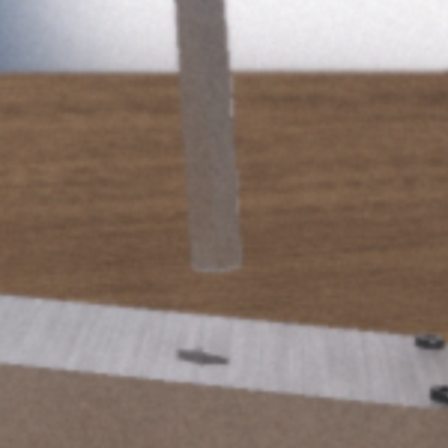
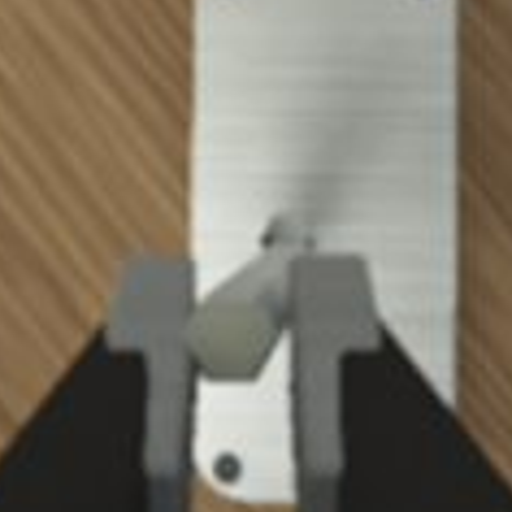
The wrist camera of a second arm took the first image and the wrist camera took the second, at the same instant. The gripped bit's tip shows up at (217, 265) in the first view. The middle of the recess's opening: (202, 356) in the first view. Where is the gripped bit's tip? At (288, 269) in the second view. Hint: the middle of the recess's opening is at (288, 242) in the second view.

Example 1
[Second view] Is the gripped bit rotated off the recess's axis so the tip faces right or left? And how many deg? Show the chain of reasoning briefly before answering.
Tip at (288, 269)
50 mm back along its center line: (258, 305)
If it were straight, that would be at (286, 374)
The difference has a component of 27.7 px left
At about 9.27 px/mm, that's 27.7 / 9.27 = 3.0 mm
Its rear end leans asin(3.0 / 50) = 3° that way, so its tip points right
=> 3° right
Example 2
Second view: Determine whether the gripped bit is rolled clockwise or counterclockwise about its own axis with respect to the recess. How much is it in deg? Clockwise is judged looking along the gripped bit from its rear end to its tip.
0°
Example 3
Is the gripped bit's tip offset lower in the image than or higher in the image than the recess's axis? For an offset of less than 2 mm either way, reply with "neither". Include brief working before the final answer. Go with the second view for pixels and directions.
Tip at (288, 269), recess at (288, 242)
Gap along the axis ≈ 14.8 mm
Pushed straight in, it lands at (289, 248)
Its miss has a component of 6.3 px down in the image
Scale that way ≈ 6.17 px/mm
Offset = 6.3 / 6.17 = 1.0 mm
=> neither
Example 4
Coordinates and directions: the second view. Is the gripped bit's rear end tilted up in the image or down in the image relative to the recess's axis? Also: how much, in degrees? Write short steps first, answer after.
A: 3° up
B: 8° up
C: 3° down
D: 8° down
Tip at (288, 269)
50 mm back along its center line: (258, 305)
If it were straight, that would be at (286, 374)
The difference has a component of 67.2 px up in the image
At about 9.24 px/mm, that's 67.2 / 9.24 = 7.3 mm
Its rear end leans asin(7.3 / 50) = 8° that way, so its tip points down in the image
=> B
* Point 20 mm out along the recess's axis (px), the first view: (213, 233)
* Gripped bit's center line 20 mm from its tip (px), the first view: (209, 141)
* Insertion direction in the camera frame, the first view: [-0.06, 0.98, 0.20]
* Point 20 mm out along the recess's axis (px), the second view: (287, 270)
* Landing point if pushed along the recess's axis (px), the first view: (209, 357)
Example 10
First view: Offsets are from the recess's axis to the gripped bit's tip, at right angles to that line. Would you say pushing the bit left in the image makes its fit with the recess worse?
No
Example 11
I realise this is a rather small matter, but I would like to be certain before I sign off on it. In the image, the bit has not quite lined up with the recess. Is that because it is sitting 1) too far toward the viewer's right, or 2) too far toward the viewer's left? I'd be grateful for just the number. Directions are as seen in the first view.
1
